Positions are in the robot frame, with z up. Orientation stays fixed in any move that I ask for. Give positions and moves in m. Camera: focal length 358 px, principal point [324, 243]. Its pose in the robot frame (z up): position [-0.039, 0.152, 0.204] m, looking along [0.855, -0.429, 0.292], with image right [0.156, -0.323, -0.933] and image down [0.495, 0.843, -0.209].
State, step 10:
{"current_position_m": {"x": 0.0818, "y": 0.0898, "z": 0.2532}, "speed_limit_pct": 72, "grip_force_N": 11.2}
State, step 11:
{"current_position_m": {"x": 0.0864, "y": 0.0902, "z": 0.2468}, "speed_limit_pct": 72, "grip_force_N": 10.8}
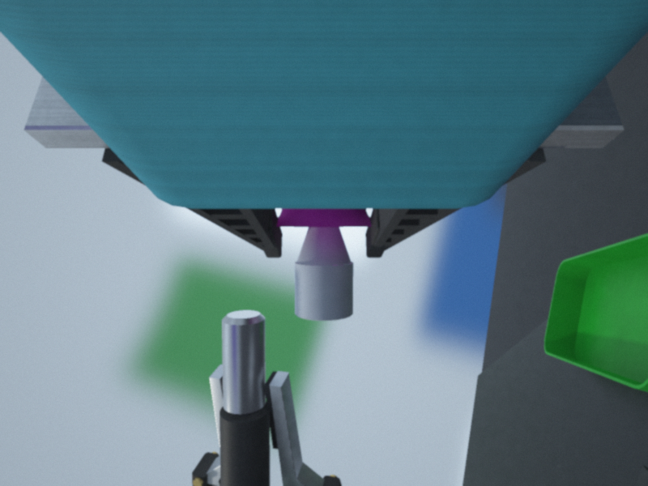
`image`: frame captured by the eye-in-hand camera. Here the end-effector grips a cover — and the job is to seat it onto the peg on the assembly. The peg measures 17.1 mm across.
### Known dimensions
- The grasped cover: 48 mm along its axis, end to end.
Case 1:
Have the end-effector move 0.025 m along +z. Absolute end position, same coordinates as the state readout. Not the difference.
{"x": 0.0864, "y": 0.0902, "z": 0.2718}

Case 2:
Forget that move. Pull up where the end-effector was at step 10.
{"x": 0.0818, "y": 0.0898, "z": 0.2532}

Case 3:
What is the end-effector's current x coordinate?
0.0864 m
